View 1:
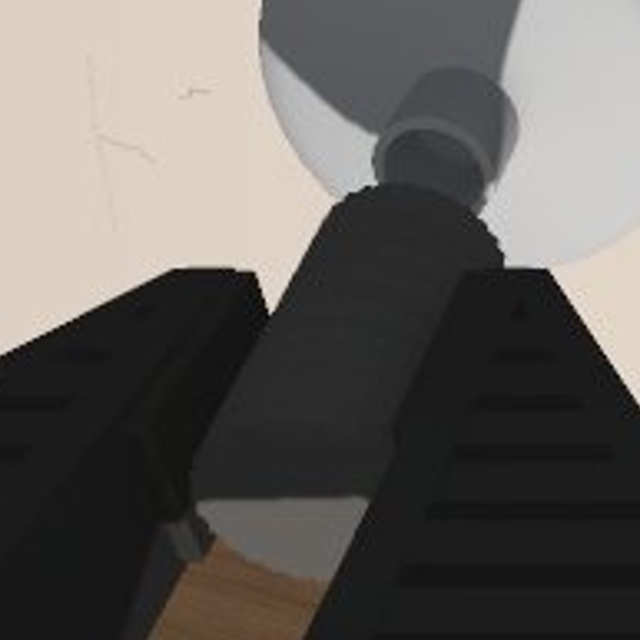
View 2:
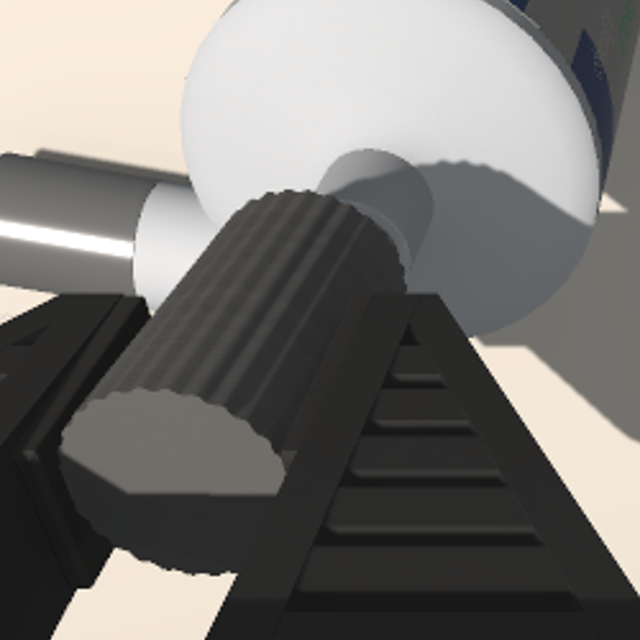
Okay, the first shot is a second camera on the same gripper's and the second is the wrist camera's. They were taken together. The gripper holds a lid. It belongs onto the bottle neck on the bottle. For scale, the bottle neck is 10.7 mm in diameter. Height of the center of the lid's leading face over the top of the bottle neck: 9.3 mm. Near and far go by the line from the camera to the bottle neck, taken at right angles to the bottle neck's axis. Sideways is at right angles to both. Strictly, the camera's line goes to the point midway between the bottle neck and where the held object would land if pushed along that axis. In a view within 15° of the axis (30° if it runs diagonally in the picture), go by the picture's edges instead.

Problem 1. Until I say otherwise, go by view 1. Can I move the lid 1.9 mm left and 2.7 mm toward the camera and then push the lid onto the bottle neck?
Not yet. Swing the lid's tail end 2° left, pivoting on its leading end. Then make that move, and push it straight on.
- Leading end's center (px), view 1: (414, 262)
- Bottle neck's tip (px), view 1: (433, 174)
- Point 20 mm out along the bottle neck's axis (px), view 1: (365, 299)
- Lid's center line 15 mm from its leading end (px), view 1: (366, 373)
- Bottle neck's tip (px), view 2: (350, 254)
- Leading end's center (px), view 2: (313, 274)
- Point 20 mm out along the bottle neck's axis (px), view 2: (286, 381)
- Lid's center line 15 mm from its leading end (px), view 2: (252, 371)
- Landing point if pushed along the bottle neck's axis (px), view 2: (342, 221)
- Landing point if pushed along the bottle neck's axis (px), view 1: (441, 207)
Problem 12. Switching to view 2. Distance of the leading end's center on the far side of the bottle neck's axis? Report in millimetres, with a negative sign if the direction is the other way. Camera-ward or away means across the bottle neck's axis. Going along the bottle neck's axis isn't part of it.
-2.8
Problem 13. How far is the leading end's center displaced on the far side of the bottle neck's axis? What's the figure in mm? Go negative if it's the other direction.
-2.8
